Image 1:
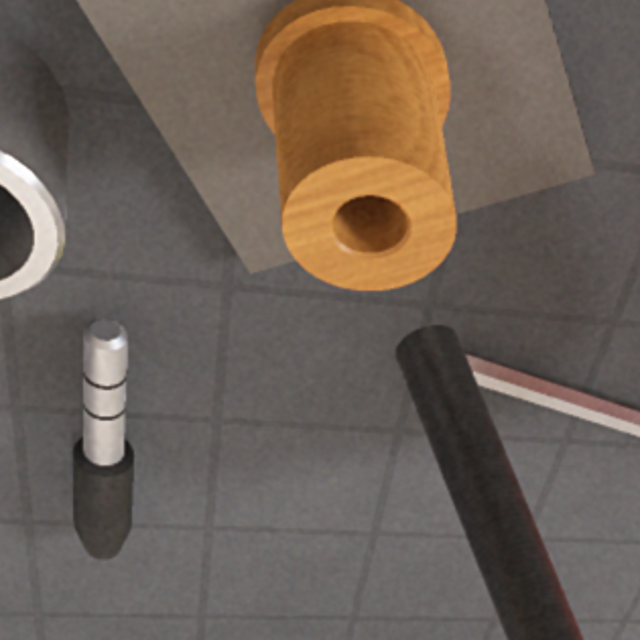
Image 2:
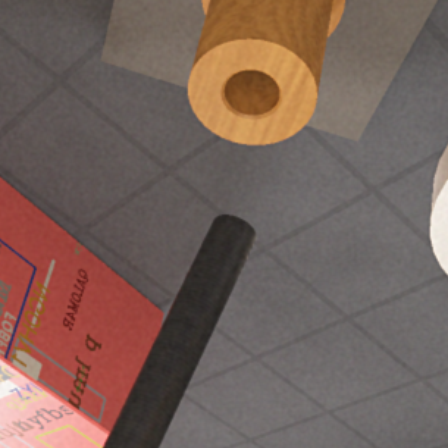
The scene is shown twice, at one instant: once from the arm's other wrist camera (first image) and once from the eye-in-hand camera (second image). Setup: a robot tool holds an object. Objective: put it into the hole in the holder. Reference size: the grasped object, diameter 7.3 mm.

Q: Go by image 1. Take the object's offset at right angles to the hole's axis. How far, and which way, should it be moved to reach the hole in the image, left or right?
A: 4.7 mm left

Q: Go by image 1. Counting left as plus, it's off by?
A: -4.7 mm

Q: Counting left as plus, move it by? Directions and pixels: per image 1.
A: 4.7 mm

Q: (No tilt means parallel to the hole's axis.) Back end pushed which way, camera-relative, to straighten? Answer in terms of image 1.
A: Toward the camera.

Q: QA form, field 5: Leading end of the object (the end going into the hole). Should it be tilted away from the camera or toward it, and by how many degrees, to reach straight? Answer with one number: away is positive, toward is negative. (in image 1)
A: 8°

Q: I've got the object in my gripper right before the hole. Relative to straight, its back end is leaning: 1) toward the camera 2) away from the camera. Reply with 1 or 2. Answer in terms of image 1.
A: 2

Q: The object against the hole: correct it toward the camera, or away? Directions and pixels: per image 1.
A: away

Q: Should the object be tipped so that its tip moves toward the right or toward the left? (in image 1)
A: Its tip should move toward the right.

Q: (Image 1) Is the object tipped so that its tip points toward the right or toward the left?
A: Its tip points toward the left.
